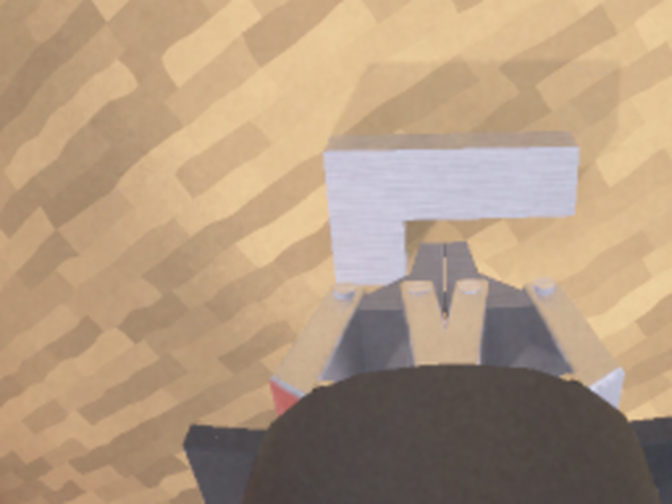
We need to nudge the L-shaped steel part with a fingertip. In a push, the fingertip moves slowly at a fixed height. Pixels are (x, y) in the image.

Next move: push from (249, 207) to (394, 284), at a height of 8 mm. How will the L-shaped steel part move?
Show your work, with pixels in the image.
In the image, it goes mostly right.
The center of mass is at (431, 192).
The push's line passes below the center of mass.
Pushing right, below the center of mass, turns it counterclockwise.
Answer: It slides, and turns counterclockwise by about 30° (seen from above).
